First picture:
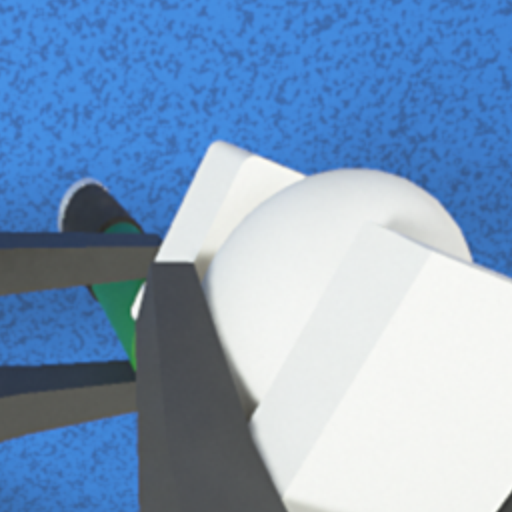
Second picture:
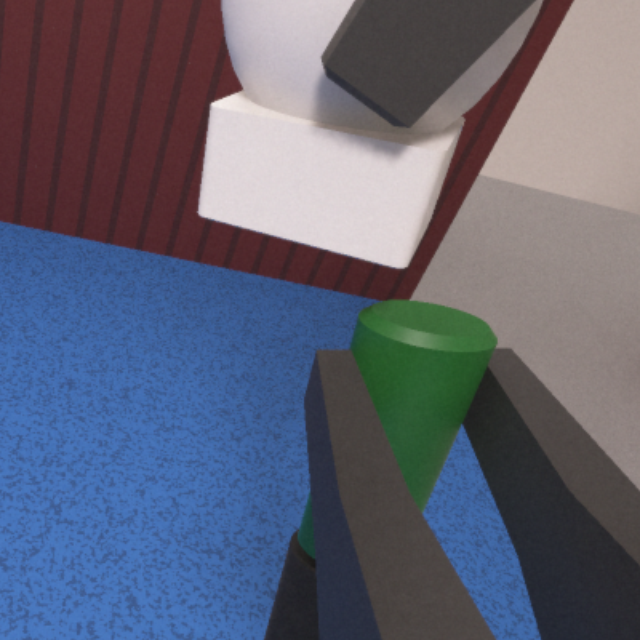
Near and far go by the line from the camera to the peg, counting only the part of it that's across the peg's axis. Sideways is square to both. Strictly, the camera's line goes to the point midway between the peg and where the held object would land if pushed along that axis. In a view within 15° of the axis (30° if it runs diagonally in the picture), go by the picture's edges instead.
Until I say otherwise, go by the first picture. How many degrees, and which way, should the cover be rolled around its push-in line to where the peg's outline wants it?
13° counterclockwise.
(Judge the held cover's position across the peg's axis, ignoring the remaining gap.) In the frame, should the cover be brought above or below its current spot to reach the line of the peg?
Below
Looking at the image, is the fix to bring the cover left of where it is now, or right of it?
The fix is to bring it left.
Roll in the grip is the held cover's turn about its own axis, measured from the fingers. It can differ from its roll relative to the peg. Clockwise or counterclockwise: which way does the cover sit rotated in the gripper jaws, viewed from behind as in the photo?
Clockwise
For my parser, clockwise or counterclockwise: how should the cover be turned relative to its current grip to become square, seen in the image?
counterclockwise
